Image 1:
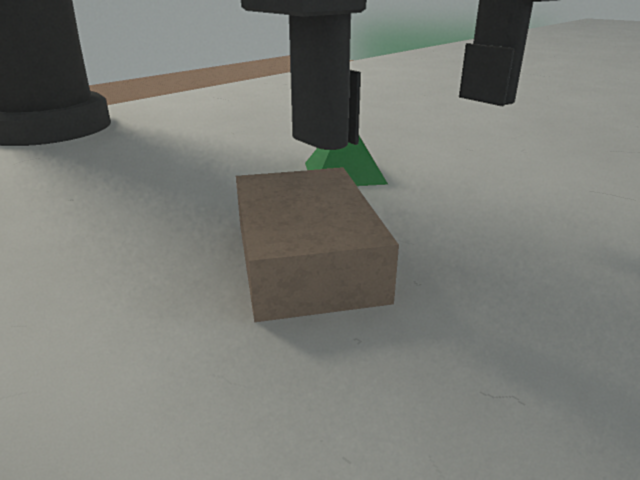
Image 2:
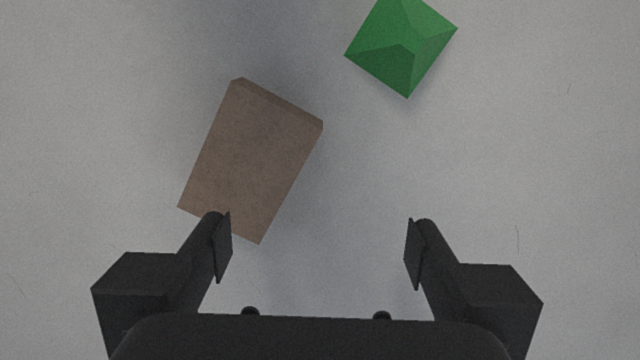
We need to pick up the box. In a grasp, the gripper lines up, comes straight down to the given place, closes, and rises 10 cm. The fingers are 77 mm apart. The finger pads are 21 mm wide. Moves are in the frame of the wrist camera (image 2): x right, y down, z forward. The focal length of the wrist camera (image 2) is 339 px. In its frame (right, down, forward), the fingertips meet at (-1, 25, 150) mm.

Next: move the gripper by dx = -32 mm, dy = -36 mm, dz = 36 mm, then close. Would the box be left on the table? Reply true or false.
false
